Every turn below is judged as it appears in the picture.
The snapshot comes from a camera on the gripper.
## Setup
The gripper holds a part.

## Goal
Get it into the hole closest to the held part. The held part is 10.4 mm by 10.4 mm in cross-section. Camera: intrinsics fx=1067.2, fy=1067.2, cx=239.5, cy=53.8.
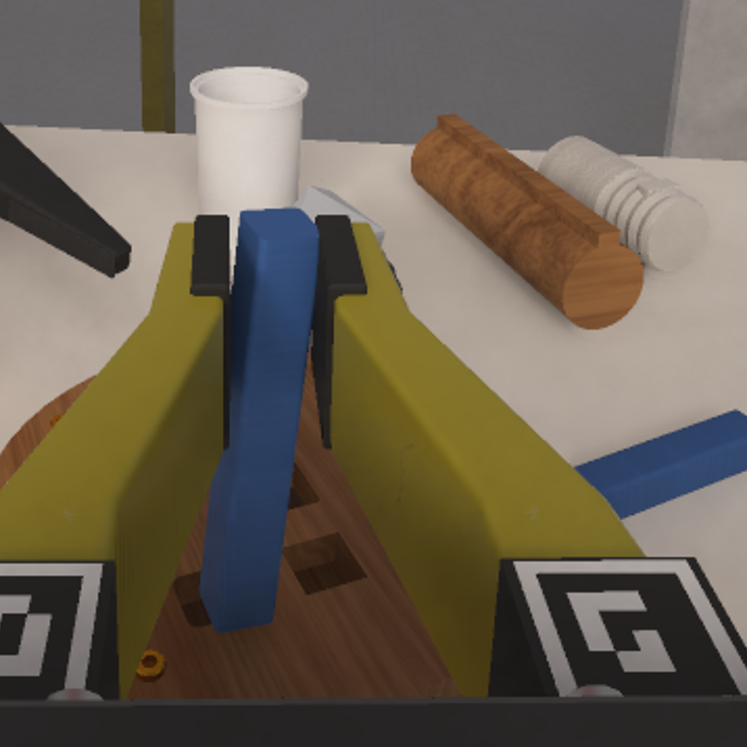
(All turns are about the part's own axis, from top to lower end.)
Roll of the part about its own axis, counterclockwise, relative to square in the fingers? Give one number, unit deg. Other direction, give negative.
+19
